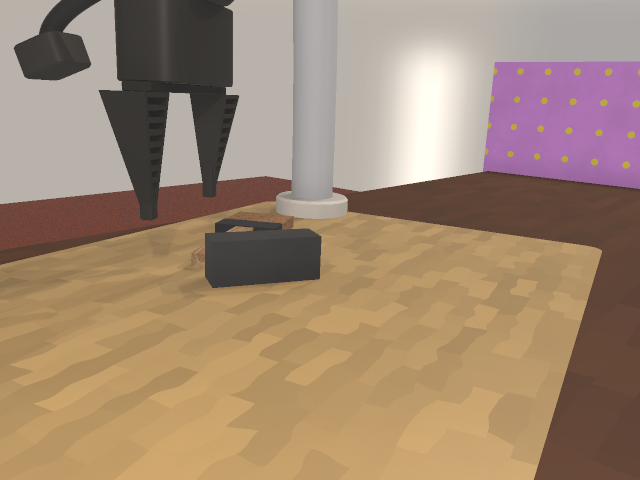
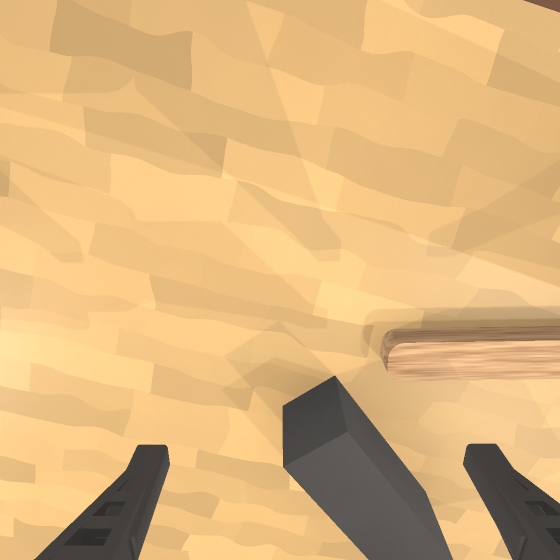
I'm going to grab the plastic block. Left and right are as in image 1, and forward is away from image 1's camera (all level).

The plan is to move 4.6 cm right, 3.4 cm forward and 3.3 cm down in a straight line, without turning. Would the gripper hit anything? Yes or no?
Yes
